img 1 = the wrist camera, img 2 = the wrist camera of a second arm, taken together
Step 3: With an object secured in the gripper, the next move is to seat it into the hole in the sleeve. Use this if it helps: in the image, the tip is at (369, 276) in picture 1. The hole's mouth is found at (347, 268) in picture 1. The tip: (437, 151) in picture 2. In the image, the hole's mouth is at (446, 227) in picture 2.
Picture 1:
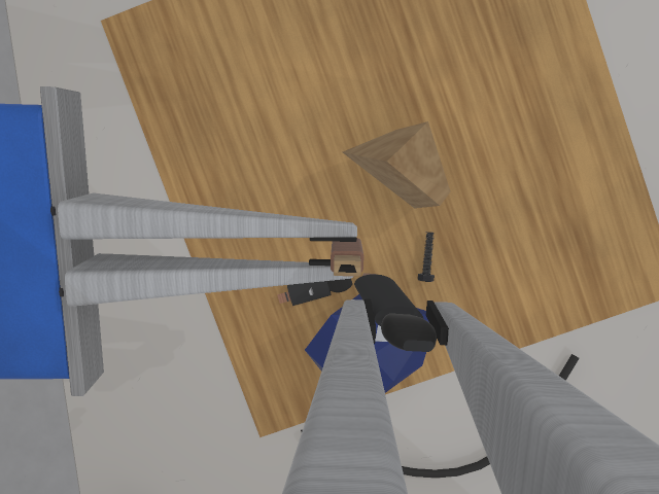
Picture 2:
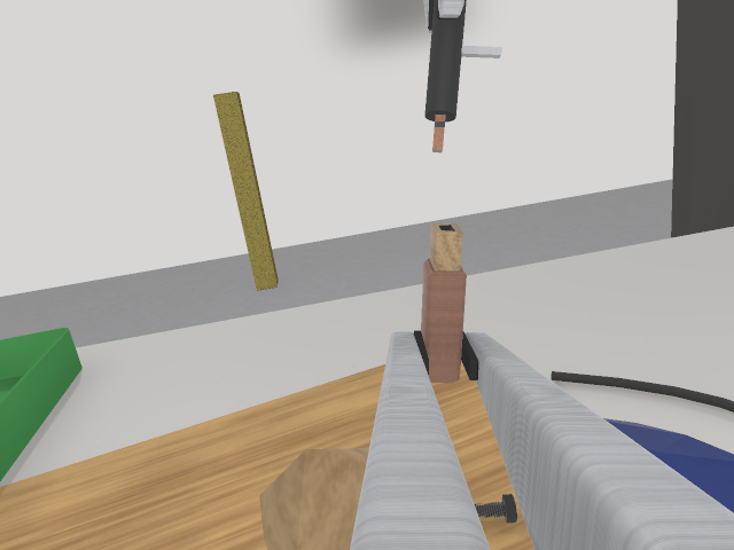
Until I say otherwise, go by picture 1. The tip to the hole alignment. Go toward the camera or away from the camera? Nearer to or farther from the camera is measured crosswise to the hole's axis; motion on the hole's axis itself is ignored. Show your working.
Picture 1: tip at (369, 276), hole at (347, 268)
Picture 2: tip at (437, 151), hole at (446, 227)
Let g be the gap along the axis, d the offset away from picture 1's camera, and s the offset to the right in picture 1
s ≈ 7.6 mm
In picture 1 it looks 3.1 mm out along the axis: 0.26 g + 0.96 d - 0.08 s = 3.1
In picture 2 it looks 18.1 mm out along the axis: 0.98 g + 0.06 d + 0.2 s = 18.1
Solving: g = 17.0 mm, d = -0.7 mm
So: away
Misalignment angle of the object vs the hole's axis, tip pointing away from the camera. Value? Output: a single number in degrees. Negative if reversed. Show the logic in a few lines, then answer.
Tip at (369, 276)
50 mm back along its center line: (418, 346)
If it were straight, that would be at (381, 334)
The difference has a component of 17.6 px away from the camera
At about 3.8 px/mm, that's 17.6 / 3.8 = 4.6 mm
Its tail end leans asin(4.6 / 50) = 5° that way, so its tip points toward the camera
So: -5
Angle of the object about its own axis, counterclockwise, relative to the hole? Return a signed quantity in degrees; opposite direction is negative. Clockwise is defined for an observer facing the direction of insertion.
-7
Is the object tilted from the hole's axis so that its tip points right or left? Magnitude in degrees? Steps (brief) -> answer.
Tip at (369, 276)
50 mm back along its center line: (418, 346)
If it were straight, that would be at (381, 334)
The difference has a component of 36.2 px right
At about 4.1 px/mm, that's 36.2 / 4.1 = 8.8 mm
Its tail end leans asin(8.8 / 50) = 10° that way, so its tip points left
So: left, 10°
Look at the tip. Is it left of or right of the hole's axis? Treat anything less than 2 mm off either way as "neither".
right
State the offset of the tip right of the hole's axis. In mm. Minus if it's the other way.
7.6
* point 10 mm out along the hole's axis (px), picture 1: (347, 275)
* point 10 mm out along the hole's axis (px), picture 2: (448, 185)
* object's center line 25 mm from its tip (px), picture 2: (446, 41)
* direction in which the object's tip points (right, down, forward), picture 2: [-0.07, 0.99, 0.11]
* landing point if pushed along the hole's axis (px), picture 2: (434, 221)
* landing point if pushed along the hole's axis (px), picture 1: (367, 263)
